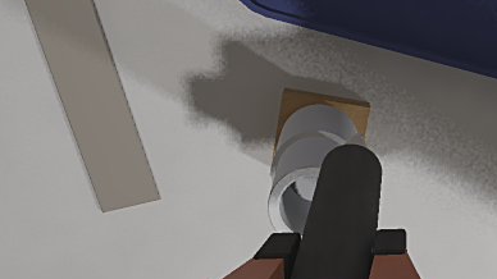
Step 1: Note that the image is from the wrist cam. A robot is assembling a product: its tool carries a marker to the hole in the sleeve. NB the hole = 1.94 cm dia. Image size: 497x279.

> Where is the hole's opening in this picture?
(312, 208)

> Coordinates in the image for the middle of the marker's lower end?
(358, 134)

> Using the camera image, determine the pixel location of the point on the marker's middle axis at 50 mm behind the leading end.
(343, 216)

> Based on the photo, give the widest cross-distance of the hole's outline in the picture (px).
66 px

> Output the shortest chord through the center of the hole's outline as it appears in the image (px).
60 px

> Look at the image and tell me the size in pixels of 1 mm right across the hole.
3.4

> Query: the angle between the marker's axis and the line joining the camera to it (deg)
22°

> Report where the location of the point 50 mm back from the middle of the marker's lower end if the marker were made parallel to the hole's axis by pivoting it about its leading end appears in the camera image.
(362, 192)

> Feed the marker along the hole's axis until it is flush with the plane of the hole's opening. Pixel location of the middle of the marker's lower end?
(358, 134)

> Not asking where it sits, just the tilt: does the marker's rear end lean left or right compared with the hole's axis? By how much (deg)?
left, 5°

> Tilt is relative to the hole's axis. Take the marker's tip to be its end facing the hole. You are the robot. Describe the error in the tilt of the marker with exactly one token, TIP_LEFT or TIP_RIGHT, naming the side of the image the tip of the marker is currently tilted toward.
TIP_RIGHT

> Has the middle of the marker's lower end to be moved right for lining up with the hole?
no

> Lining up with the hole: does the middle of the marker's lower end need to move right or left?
left

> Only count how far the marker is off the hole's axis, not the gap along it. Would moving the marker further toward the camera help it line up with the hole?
No

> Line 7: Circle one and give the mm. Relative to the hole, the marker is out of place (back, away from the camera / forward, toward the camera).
Forward, toward the camera, 23.1 mm

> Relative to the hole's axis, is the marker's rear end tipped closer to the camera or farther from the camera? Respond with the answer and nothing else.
farther

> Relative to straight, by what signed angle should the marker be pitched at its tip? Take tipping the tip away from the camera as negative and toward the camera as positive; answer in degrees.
-7°
